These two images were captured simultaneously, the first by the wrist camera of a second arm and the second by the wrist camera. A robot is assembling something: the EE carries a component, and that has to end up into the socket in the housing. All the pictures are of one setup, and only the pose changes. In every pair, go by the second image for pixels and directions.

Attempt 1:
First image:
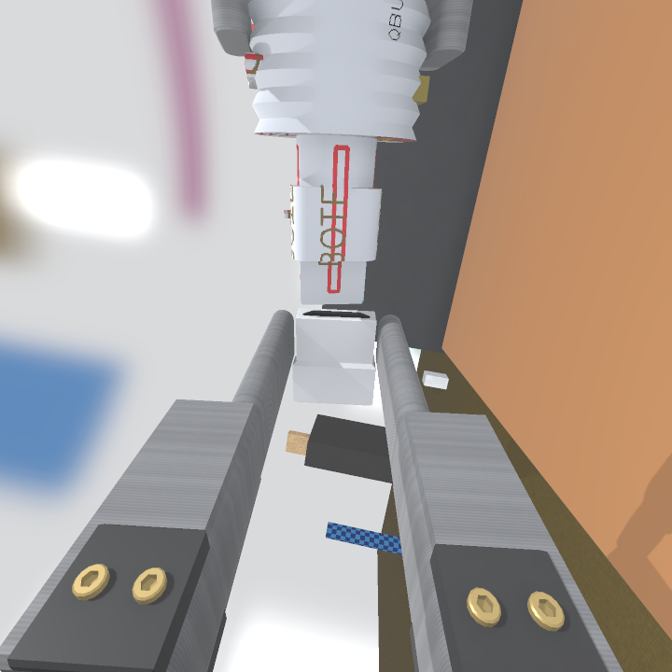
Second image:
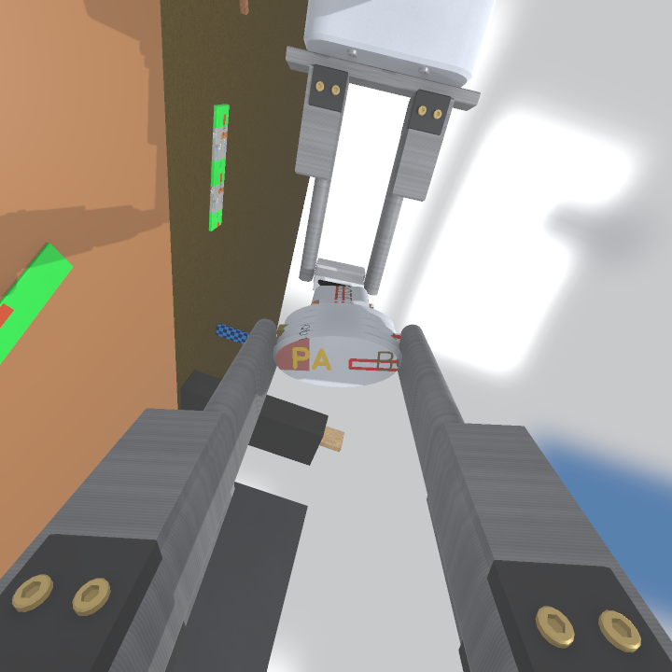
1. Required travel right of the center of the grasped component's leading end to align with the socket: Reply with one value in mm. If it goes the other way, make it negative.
-2.2
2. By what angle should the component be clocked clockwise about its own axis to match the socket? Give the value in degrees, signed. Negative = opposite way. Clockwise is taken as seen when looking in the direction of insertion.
+10
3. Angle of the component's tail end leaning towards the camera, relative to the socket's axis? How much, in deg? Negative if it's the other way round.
0
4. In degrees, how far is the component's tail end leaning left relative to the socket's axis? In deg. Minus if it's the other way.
0
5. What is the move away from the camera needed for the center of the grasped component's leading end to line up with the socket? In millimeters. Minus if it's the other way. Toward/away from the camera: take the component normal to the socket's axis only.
+0.7

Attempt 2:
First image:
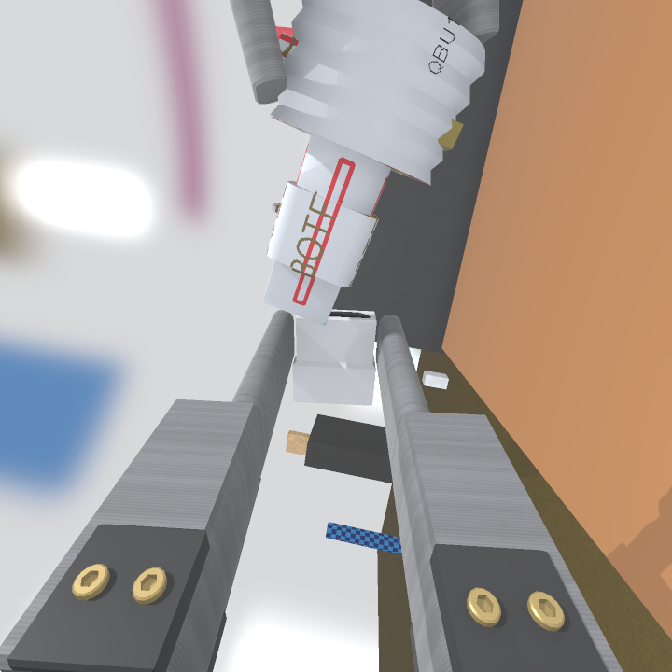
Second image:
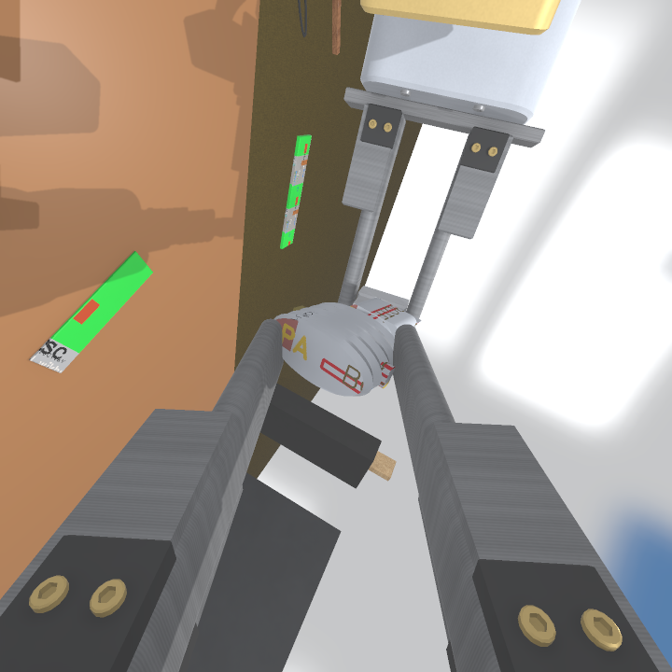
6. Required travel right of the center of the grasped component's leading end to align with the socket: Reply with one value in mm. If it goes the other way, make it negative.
-14.7
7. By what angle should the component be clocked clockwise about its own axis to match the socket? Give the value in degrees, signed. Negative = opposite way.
-4
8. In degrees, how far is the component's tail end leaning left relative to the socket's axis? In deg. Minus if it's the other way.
+19
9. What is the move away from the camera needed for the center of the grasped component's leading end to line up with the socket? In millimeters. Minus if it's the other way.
+10.8

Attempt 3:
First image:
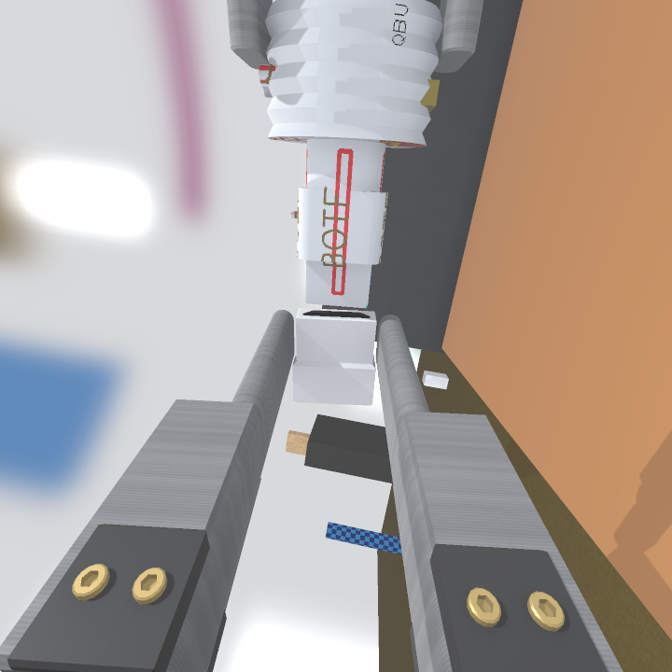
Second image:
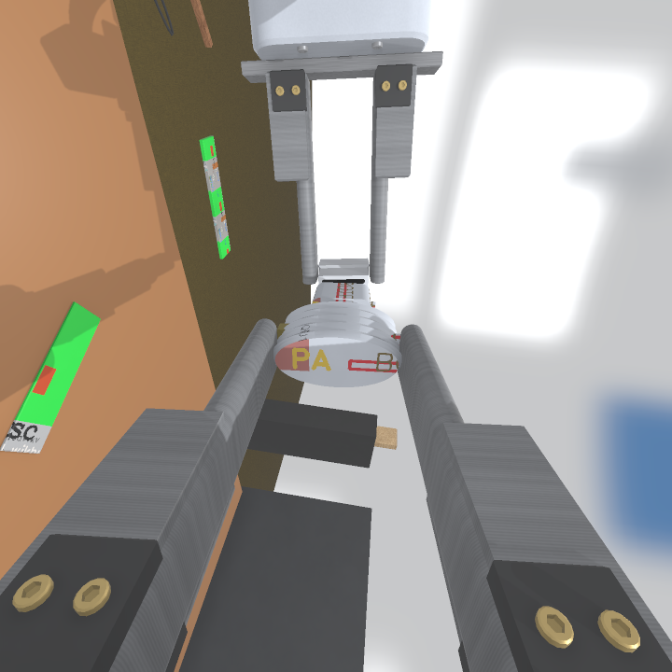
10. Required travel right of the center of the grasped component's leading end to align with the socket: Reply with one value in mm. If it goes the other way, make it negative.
-0.2
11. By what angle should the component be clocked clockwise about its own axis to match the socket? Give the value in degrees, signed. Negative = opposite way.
-3
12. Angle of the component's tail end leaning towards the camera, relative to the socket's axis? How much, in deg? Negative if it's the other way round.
-2
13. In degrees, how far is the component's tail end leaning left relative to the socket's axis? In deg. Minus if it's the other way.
+1
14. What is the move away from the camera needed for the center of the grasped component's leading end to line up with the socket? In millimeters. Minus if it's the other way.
0.0

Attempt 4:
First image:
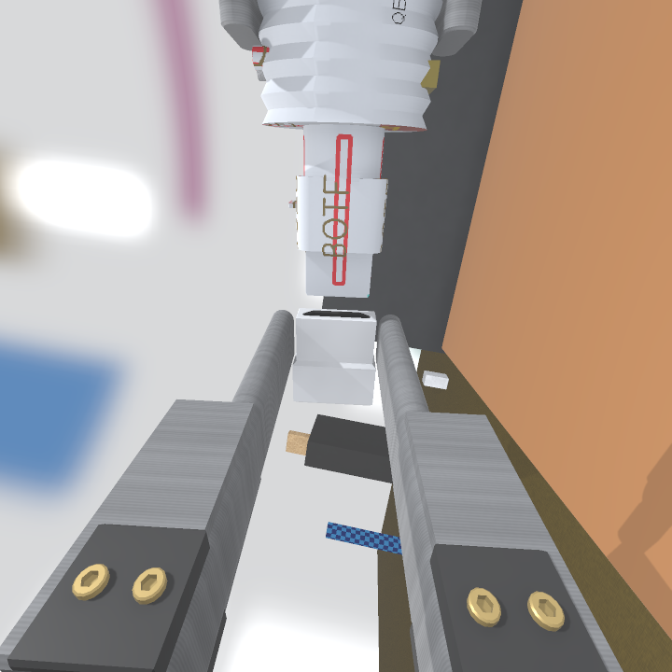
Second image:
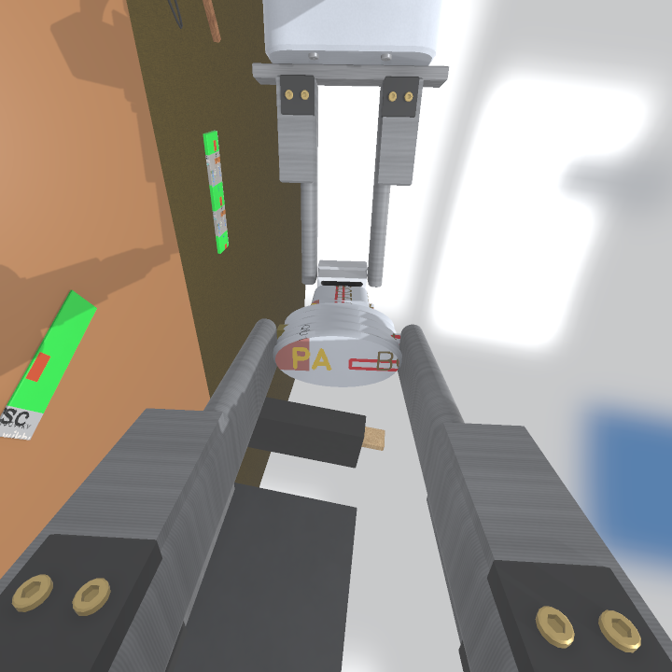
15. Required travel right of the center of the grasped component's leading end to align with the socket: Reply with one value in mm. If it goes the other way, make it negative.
0.0
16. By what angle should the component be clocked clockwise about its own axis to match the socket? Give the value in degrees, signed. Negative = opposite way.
0
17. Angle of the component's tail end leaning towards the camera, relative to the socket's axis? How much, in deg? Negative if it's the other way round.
0
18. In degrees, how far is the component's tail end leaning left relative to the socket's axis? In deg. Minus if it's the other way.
0
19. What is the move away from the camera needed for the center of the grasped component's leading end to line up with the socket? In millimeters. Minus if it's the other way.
0.0
